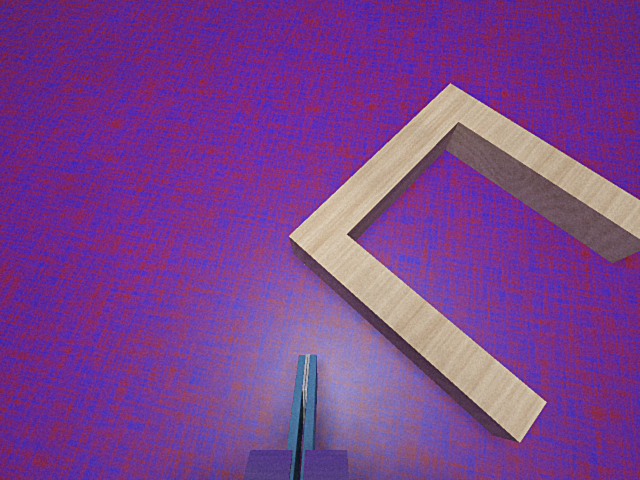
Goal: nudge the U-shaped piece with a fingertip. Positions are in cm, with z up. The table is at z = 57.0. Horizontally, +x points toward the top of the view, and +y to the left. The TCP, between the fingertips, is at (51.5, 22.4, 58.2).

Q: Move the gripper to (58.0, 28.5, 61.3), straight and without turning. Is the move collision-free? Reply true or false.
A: true

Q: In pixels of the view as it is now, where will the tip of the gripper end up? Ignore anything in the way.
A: (178, 221)

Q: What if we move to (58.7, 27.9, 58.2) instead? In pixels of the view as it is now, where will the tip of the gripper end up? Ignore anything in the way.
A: (212, 233)

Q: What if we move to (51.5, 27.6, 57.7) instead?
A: (204, 368)
